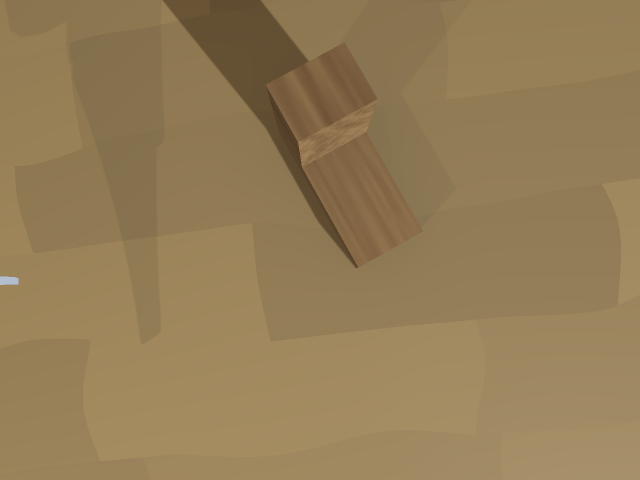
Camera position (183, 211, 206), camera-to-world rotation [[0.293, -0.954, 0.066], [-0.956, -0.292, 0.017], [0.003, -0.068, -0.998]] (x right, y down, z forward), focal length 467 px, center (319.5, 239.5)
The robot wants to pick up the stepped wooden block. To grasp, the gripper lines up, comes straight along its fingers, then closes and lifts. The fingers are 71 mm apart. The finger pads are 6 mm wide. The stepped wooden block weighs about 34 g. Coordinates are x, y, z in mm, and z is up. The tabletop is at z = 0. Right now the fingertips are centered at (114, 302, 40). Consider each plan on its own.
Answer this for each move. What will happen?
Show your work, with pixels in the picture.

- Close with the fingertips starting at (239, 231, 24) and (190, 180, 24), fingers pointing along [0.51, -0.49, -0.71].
Open fingertips: (312, 122) and (400, 280)
Their height above the table: 24 mm
Way in: a finger hits the stepped wooden block at (281, 119).
Answer: A finger hits the stepped wooden block on the way in.

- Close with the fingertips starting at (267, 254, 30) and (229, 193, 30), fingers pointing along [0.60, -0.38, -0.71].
Open fingertips: (277, 34) and (398, 170)
Their height above the table: 30 mm
Way in: clear.
The fingers overlap it by 33 mm from their tips.
Width at the pads: 27 mm
Once gripped, the pads press on it head-on.
Weight: about 34 g
Center of mass: (336, 149)
The pads can hold that.
Answer: It's held firmly, and lifts cleanly.

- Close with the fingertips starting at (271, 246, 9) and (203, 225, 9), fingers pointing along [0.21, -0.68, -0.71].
Open fingertips: (300, 56) and (301, 218)
Their height above the table: 9 mm
Way in: clear.
The fingers overlap it by 17 mm from their tips.
They meet a corner or a slope.
That's too steep for friction to hold.
Answer: It slips out as the fingers close.

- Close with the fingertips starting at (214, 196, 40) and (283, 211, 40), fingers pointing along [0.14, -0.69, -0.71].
Open fingertips: (383, 204) and (399, 13)
Their height above the table: 40 mm
Way in: clear.
The fingers overlap it by 19 mm from their tips.
They meet a corner or a slope.
That's too steep for friction to hold.
Answer: It slips out of the fingers as they lift.

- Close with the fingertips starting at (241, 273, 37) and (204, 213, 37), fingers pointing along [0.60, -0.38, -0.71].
Open fingertips: (204, 73) and (330, 217)
Their height above the table: 37 mm
Way in: clear.
Between the pads: nothing. They close 8 mm to the side of it.
Answer: The fingers miss it, and close on air.
